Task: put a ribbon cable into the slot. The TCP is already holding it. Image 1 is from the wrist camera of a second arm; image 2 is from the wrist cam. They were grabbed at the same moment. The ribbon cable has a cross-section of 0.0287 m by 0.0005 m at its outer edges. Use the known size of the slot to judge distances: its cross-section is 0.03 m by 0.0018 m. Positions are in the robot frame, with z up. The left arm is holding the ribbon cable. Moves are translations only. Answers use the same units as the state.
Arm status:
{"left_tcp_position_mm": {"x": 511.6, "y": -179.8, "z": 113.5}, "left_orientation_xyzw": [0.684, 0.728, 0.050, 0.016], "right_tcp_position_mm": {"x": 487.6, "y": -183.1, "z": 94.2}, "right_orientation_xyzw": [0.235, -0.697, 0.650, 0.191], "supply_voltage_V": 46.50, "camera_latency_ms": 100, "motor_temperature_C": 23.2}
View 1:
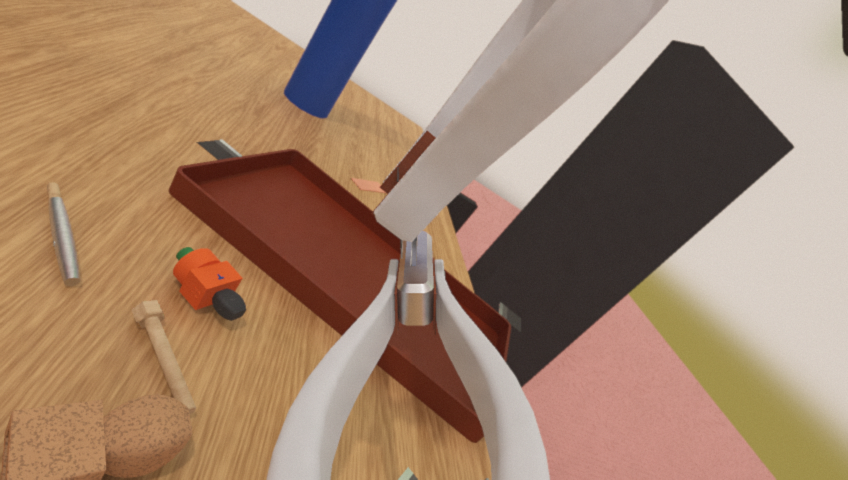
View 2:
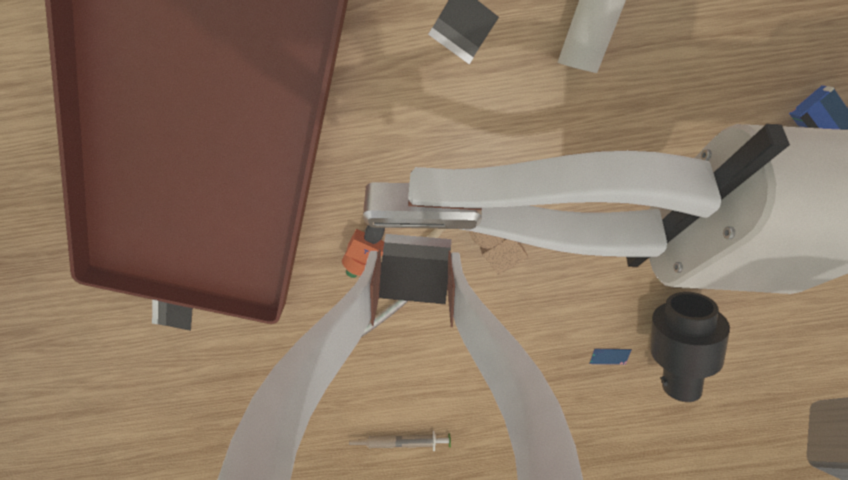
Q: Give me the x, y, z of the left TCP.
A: {"x": 511.6, "y": -179.8, "z": 113.5}
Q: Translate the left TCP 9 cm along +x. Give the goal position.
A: {"x": 601.6, "y": -179.8, "z": 113.5}
